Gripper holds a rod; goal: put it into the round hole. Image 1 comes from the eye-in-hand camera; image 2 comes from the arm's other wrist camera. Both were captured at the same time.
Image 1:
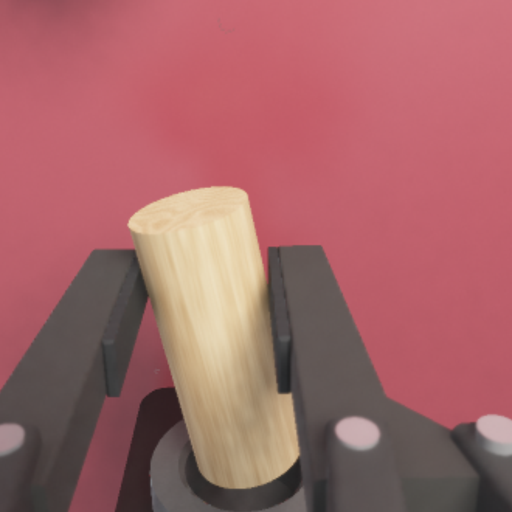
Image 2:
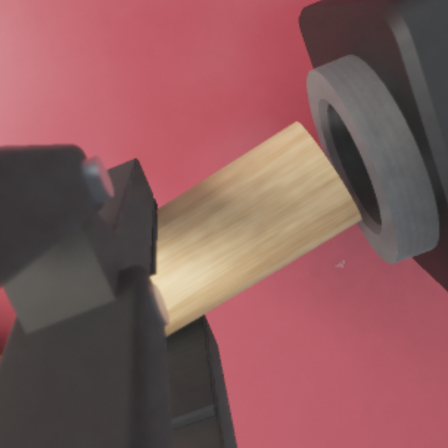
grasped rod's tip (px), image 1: x=249, y=447
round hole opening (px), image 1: x=244, y=460
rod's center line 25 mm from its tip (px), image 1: x=222, y=345
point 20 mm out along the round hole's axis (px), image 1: x=242, y=379
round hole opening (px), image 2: x=348, y=166
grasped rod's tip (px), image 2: x=327, y=170
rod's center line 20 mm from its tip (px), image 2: x=239, y=224
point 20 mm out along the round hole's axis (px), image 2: x=251, y=204
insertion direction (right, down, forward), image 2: [0.93, -0.37, -0.08]
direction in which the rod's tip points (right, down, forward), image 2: [0.84, -0.54, -0.12]
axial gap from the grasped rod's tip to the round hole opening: 4 mm
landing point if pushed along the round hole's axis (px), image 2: x=347, y=162
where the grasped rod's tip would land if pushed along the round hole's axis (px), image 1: x=249, y=463

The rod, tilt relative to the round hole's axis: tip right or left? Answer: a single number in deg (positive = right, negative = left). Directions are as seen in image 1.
11

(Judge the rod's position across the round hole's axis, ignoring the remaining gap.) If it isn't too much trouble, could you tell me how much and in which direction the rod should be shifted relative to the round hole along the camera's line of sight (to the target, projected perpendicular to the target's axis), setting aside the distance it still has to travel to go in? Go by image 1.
1 mm away from the camera

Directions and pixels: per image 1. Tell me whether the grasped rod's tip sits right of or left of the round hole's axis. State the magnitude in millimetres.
1 mm right

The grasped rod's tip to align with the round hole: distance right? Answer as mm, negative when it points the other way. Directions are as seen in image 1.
-1

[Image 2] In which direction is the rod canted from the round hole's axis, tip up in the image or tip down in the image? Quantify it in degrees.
10° up

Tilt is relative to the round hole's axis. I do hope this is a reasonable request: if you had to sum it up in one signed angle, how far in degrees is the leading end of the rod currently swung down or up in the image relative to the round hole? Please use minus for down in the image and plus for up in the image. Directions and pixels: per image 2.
+10°
